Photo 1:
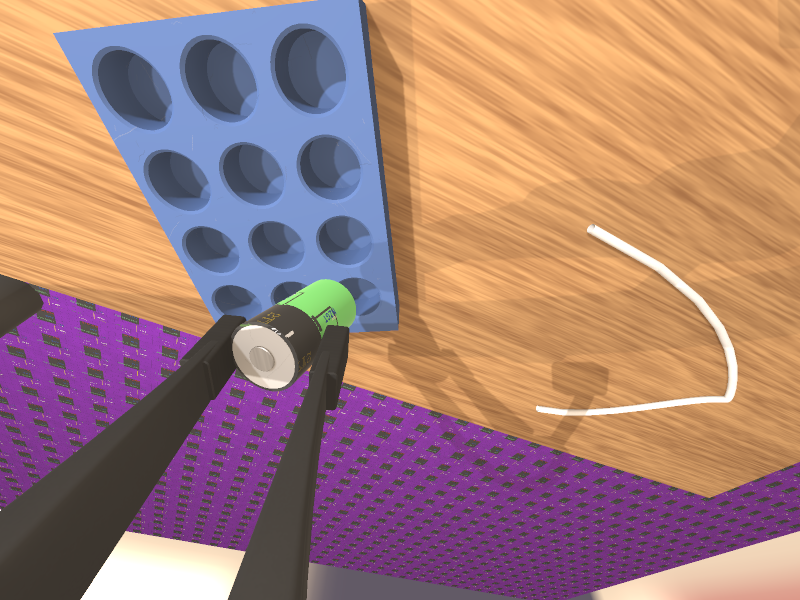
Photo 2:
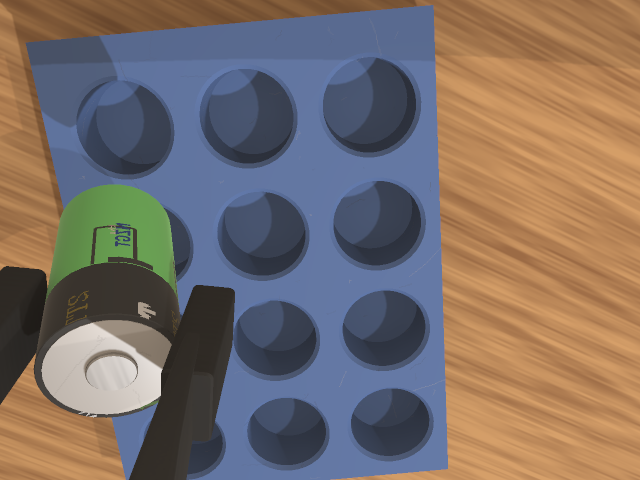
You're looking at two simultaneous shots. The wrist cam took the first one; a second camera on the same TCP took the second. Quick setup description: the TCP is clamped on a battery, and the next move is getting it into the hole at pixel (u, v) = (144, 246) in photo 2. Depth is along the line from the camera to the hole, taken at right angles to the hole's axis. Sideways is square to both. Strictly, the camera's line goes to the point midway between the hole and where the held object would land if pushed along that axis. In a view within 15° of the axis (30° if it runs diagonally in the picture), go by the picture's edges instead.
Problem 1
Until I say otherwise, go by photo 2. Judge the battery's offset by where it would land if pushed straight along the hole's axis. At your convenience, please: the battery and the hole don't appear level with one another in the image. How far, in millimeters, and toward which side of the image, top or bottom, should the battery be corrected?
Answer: Toward the bottom, 19.2 mm

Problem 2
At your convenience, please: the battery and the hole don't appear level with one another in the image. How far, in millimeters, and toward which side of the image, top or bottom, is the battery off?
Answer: Toward the top, 19.2 mm

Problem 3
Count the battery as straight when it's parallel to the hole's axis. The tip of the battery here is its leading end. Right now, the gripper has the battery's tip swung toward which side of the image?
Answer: Left

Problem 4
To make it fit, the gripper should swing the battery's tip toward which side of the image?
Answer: Right

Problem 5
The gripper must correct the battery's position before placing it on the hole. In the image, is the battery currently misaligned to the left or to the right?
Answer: To the right

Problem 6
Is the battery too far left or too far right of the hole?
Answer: right

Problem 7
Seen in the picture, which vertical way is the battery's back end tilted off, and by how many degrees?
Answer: Down, 16°

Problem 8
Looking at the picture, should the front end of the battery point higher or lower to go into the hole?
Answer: lower
